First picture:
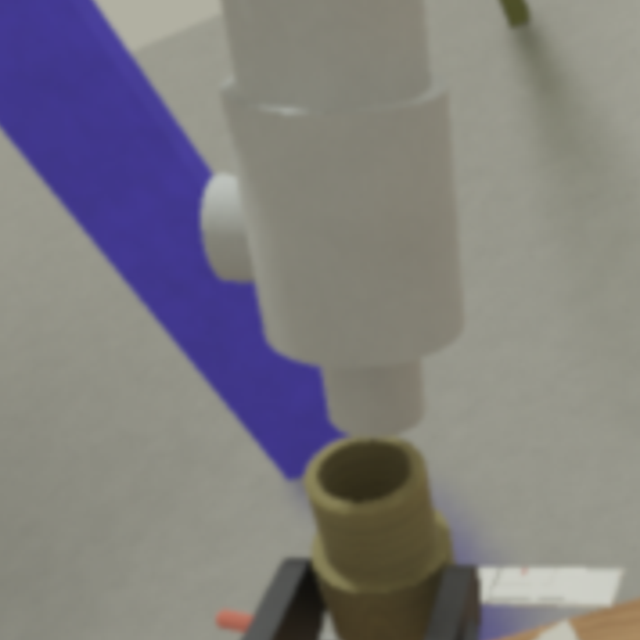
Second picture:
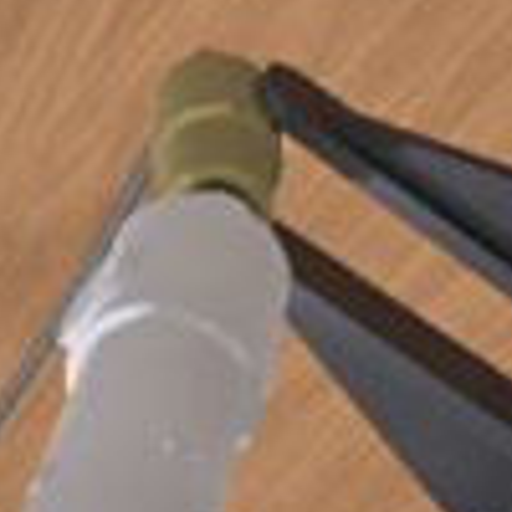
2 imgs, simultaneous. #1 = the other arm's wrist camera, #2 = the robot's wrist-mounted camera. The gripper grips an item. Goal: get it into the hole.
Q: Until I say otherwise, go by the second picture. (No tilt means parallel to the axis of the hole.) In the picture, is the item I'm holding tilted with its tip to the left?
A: No
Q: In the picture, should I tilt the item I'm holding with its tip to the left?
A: Yes
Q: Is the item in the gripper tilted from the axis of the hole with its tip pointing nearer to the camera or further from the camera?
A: further
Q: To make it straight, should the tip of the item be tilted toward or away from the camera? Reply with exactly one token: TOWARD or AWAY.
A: TOWARD
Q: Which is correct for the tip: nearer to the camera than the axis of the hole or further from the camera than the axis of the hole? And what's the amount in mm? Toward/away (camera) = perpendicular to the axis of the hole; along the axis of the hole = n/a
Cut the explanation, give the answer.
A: nearer, 2.9 mm
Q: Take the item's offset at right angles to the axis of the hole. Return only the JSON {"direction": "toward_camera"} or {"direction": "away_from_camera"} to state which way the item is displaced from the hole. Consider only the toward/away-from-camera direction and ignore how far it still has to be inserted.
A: {"direction": "toward_camera"}
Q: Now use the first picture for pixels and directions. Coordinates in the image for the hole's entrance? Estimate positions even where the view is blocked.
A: [364, 470]
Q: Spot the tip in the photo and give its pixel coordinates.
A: [378, 415]
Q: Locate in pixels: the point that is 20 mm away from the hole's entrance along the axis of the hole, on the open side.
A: [329, 318]
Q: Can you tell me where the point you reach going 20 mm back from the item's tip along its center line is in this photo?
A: [355, 233]
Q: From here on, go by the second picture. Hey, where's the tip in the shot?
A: [215, 229]
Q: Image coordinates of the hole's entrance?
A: [217, 217]
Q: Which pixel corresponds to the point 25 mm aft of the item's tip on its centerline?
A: [179, 345]
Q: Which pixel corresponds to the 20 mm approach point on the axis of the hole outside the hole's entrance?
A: [218, 322]
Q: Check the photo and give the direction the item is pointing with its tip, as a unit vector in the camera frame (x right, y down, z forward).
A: [0.04, -0.67, 0.74]
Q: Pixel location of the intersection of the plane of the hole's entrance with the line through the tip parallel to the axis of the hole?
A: [215, 197]
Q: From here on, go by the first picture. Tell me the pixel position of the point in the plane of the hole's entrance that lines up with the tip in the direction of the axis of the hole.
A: [388, 460]
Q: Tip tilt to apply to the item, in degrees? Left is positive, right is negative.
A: -4°
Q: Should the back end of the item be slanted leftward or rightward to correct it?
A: It should be slanted leftward.
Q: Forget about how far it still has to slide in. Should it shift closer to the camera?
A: Yes
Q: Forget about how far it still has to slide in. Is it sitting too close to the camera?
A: No
